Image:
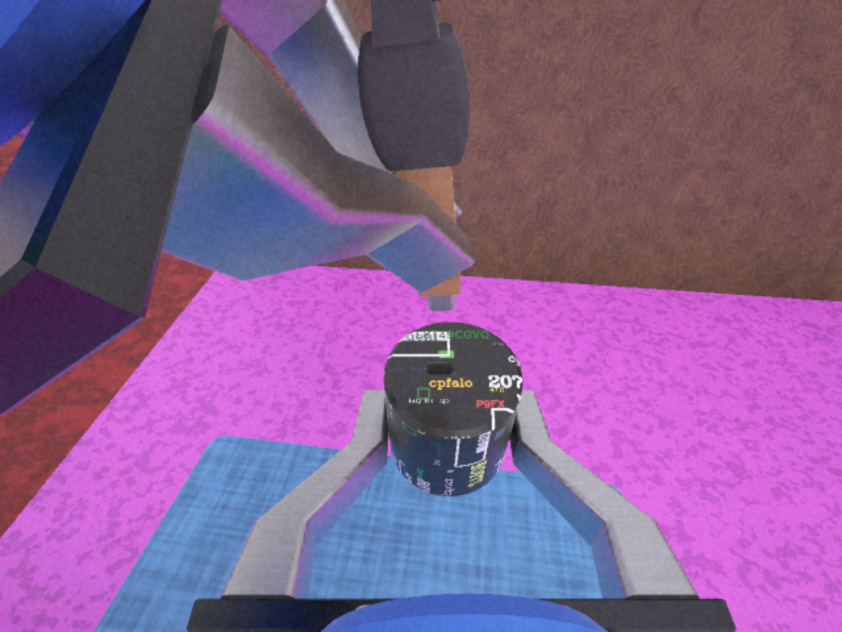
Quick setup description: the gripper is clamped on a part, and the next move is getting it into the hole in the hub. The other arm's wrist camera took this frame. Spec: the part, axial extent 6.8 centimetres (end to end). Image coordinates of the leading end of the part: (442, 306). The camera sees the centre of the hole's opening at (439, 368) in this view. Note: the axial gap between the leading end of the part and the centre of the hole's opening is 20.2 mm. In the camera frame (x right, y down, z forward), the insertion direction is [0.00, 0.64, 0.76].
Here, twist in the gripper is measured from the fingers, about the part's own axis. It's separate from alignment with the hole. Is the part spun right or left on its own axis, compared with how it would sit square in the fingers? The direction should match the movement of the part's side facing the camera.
left
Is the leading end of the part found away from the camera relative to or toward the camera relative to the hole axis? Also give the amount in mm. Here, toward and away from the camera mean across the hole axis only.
1.8 mm away
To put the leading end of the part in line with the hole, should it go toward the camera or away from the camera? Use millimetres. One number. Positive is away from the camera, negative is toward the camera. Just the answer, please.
-1.8
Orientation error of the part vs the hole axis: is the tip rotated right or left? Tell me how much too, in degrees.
7° right
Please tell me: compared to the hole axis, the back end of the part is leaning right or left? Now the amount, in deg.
7° left
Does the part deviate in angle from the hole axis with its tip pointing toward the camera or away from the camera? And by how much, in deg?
1° away
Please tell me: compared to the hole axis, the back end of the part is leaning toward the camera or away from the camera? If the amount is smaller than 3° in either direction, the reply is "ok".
ok
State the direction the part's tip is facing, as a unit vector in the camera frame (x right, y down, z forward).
[0.12, 0.63, 0.76]
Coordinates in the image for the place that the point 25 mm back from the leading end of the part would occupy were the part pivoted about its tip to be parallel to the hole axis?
(446, 212)
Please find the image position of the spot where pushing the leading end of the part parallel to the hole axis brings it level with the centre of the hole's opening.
(439, 361)
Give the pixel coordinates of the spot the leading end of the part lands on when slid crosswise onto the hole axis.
(441, 313)
